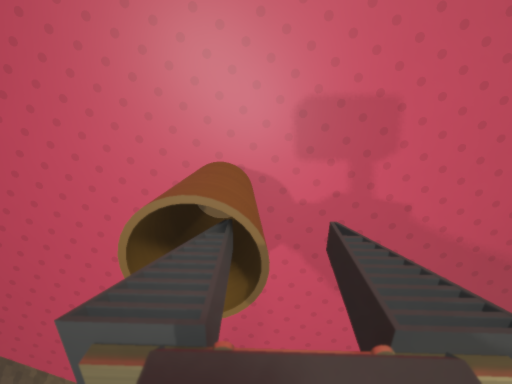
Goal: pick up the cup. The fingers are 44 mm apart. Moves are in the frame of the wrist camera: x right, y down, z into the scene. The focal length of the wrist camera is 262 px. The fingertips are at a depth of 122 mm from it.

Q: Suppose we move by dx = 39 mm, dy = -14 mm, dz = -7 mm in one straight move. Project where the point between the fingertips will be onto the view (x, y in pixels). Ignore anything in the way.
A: [369, 205]

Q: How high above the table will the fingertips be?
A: 73 mm

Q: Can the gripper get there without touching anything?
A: No.

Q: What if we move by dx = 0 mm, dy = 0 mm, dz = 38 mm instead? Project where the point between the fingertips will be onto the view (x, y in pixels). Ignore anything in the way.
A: [274, 224]

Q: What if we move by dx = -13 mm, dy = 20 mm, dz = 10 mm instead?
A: [252, 272]

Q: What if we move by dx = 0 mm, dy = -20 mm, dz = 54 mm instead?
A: [272, 191]

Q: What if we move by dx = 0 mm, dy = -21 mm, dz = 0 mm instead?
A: [280, 189]

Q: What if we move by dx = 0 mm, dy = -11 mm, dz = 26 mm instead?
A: [275, 207]

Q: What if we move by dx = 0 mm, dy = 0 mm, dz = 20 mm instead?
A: [276, 229]

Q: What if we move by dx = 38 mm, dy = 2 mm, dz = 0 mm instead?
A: [361, 238]
